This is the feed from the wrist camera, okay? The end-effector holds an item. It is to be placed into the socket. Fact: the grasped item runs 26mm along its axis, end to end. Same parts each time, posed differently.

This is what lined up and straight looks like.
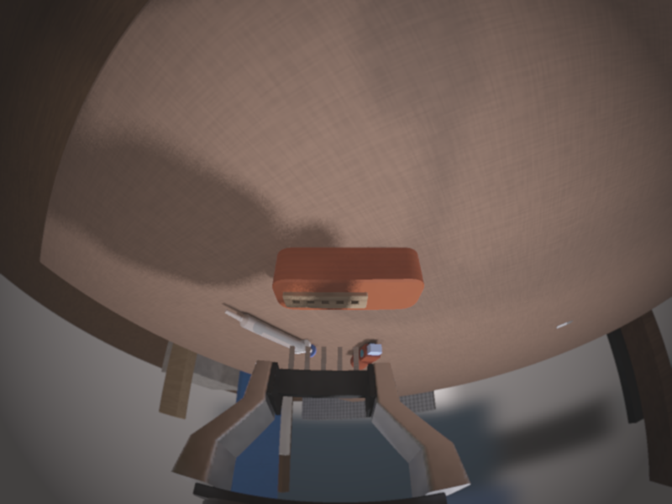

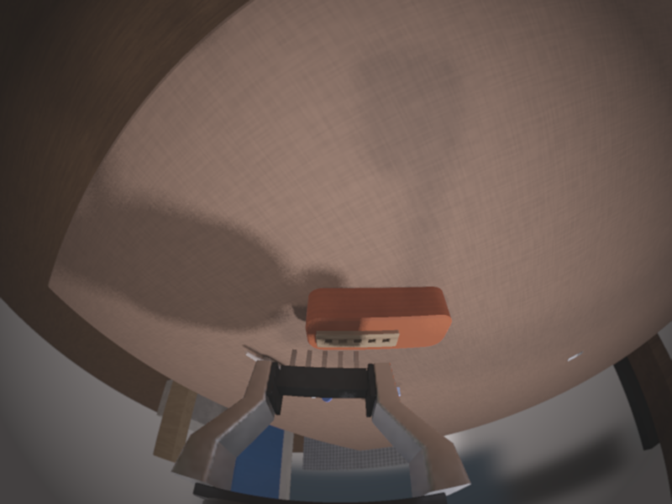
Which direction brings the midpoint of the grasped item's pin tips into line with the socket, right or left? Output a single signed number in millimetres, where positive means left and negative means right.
-17.3
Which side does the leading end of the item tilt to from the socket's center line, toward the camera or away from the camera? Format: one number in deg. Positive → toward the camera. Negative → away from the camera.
-11
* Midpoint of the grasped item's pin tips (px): [325, 352]
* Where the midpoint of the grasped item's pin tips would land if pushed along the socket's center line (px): [325, 336]
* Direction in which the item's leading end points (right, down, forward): [0.03, -0.49, 0.87]

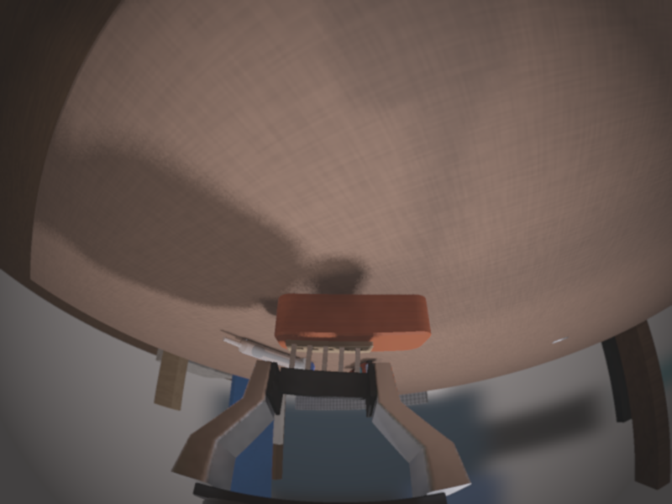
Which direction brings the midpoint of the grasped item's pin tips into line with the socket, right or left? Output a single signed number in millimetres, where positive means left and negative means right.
-1.7
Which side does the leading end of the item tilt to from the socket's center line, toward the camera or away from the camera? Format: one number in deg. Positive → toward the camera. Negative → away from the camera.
0
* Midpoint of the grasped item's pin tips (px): [325, 347]
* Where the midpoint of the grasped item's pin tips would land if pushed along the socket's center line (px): [326, 345]
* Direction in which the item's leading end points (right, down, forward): [0.06, -0.81, 0.59]

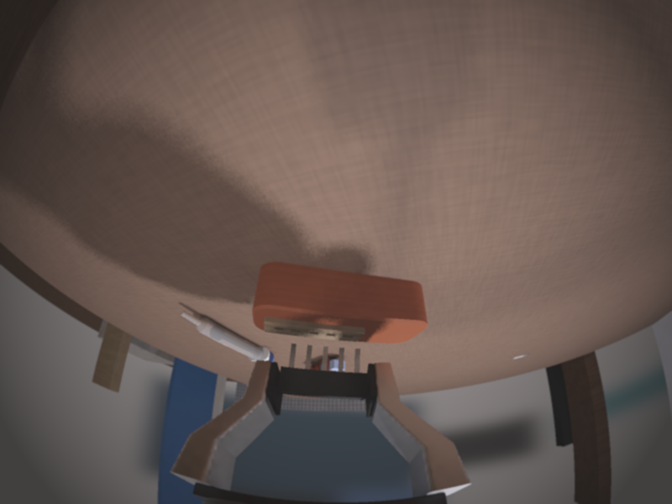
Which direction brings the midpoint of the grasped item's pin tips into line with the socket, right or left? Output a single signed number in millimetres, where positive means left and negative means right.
6.1
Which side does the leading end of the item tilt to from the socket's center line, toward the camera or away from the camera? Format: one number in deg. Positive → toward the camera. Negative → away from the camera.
0
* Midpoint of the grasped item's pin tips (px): [325, 347]
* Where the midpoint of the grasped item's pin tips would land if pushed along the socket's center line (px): [325, 343]
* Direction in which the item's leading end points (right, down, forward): [0.06, -0.80, 0.60]

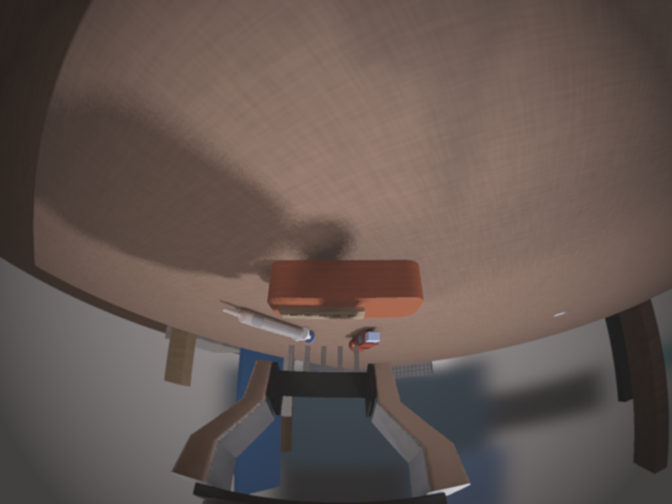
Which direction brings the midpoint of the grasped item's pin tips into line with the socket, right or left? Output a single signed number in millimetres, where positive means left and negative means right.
1.2
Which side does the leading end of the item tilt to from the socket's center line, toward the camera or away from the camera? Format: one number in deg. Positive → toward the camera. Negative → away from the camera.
2
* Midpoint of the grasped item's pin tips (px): [323, 346]
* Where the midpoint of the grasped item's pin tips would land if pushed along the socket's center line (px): [324, 312]
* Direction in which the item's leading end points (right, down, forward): [0.01, -0.88, 0.47]

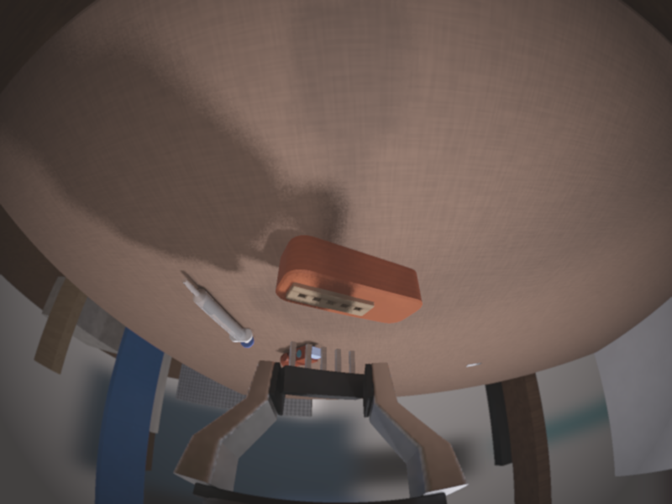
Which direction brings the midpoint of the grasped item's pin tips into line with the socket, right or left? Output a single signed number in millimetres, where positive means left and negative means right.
-3.3
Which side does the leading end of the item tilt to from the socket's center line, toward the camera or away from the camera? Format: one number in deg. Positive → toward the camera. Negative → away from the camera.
0
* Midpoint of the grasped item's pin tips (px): [323, 347]
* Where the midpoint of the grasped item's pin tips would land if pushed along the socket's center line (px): [324, 308]
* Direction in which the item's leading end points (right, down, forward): [0.00, -0.78, 0.63]
